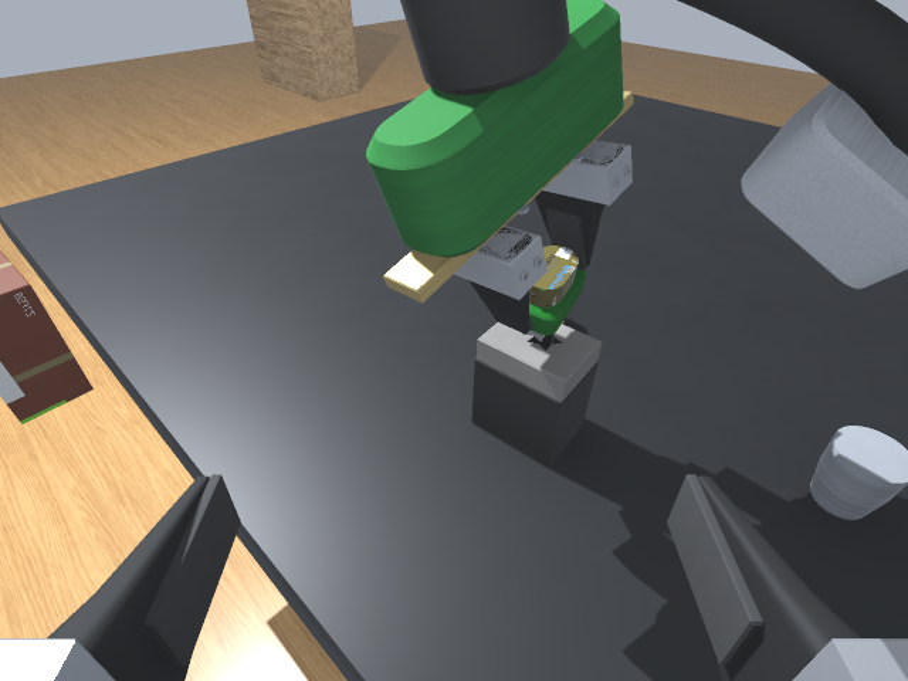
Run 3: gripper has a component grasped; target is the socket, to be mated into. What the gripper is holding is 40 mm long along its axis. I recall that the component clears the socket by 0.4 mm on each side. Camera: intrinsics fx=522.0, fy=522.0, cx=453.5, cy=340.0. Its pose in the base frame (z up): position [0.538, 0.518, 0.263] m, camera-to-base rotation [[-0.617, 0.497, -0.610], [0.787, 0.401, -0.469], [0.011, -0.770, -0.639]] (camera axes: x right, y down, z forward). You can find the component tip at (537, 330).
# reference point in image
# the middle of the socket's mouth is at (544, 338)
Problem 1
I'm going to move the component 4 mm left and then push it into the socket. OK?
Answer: Not yet. That move goes the wrong way. Tilt the component's top 3° left and 7° to the far side, pivoting on its leading end. Roll it 8° clockwise, as seen from its top. Move the component 4 mm right. Then guide it straight in.
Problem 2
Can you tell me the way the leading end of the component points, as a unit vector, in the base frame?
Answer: [-0.09, -0.10, -0.99]
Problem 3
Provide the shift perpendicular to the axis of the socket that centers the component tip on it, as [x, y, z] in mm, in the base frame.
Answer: [-2.1, 3.2, 0.0]
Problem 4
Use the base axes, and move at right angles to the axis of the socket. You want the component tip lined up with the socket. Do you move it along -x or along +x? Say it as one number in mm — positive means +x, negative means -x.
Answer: -2
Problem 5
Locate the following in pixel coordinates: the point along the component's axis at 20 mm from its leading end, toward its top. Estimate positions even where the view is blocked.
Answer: (544, 300)
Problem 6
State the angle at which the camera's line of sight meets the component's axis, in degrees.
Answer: 45°
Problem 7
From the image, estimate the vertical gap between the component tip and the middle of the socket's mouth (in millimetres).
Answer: 5 mm
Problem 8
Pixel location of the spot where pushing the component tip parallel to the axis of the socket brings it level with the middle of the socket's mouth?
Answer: (536, 338)
